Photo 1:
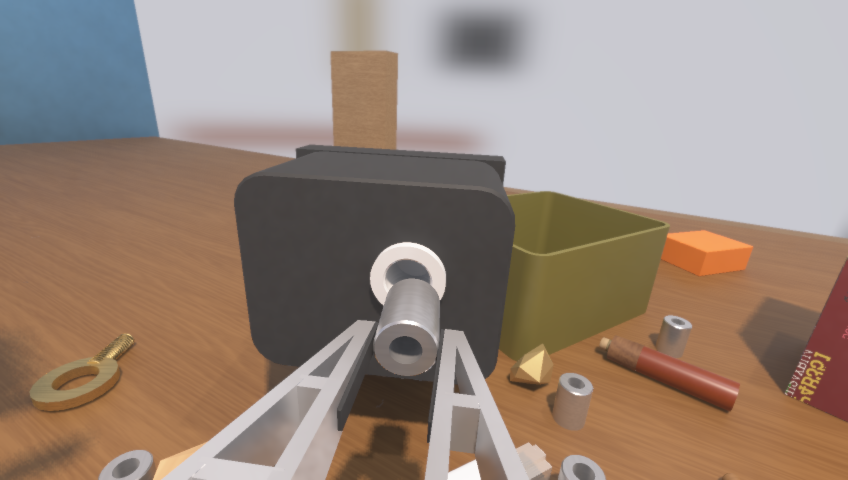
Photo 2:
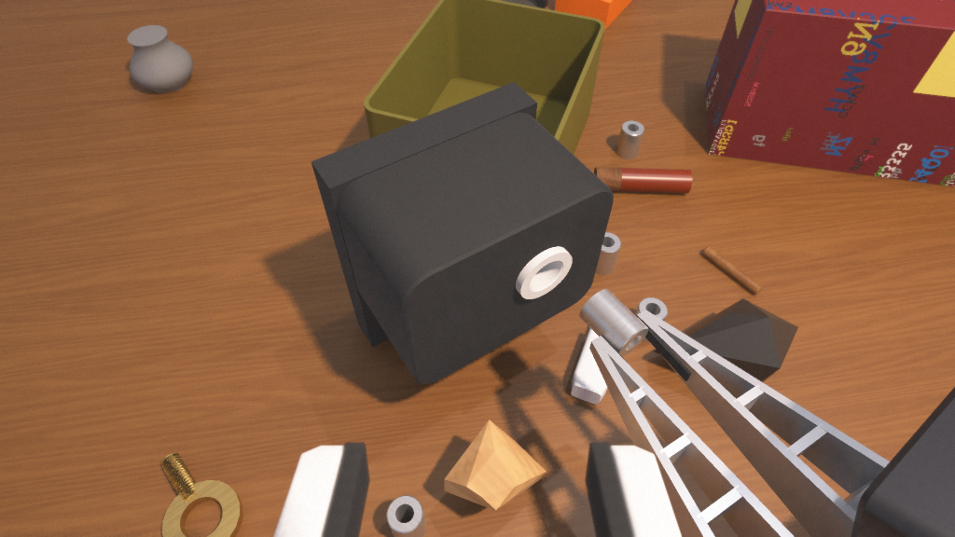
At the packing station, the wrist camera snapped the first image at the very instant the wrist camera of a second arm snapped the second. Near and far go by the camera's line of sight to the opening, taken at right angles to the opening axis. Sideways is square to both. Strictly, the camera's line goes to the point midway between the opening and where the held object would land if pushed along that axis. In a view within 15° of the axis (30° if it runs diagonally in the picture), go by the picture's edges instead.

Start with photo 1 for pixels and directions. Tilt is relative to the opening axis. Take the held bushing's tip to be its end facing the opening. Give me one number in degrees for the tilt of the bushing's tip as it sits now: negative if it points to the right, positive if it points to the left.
+3°

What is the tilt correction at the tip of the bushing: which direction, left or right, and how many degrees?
Right, 3°

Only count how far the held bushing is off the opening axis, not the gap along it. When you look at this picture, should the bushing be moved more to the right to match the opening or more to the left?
left

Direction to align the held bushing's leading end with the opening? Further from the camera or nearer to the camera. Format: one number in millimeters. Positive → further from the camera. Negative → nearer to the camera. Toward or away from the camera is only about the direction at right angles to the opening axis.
5.7

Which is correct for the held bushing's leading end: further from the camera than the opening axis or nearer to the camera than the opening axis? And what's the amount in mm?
Nearer, 5.7 mm
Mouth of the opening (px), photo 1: (407, 281)
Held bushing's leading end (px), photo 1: (412, 303)
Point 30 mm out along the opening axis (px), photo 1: (388, 338)
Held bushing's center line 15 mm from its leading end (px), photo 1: (407, 338)
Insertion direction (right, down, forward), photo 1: [0.11, -0.34, 0.93]
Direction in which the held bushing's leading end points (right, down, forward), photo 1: [0.05, -0.35, 0.93]
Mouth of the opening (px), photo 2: (546, 276)
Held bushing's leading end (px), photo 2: (594, 303)
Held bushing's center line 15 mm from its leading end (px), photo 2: (624, 334)
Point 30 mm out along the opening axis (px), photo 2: (598, 335)
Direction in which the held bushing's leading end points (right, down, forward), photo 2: [-0.58, -0.65, 0.49]
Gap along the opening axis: 21.1 mm
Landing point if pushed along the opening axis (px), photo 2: (557, 263)
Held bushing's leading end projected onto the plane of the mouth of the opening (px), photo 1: (422, 268)
